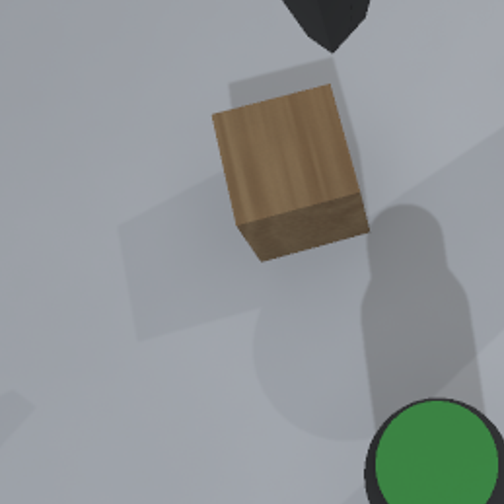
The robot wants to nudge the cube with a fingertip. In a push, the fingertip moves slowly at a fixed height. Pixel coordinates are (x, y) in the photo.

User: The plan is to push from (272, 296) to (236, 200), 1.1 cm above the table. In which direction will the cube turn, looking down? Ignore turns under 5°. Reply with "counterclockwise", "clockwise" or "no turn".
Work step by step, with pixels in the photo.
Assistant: In the photo, it goes mostly up.
The center of mass is at (294, 176). Projected to the push's height, it's at (299, 187).
The push's line passes left of the center of mass.
Pushing up, left of the center of mass, turns it clockwise.
Answer: clockwise
